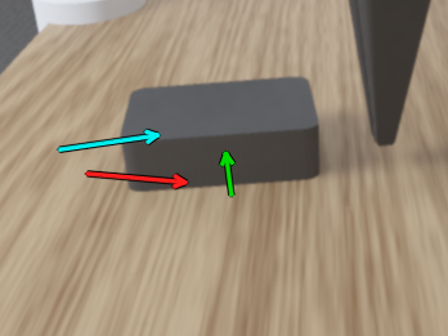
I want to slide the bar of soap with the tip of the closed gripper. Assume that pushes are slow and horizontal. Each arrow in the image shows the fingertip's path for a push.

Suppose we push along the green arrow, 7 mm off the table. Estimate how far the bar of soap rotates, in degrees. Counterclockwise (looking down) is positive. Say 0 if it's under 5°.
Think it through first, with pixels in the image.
The push goes from (231, 194) to (225, 153).
In the image, it goes mostly up.
The center of mass is at (221, 131). Projected to the push's height, it's at (222, 143).
The push's line passes through the center of mass.
Pushing up, through the center of mass, slides it with almost no turn.
Answer: 0
